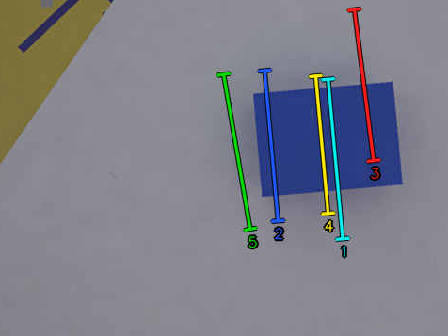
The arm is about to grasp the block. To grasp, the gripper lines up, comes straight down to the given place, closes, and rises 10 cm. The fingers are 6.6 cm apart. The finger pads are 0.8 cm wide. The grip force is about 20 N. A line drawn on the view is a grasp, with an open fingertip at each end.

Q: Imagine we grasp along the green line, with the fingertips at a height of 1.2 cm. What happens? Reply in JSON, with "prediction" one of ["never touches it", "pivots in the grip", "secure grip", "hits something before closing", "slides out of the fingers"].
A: {"prediction": "never touches it"}
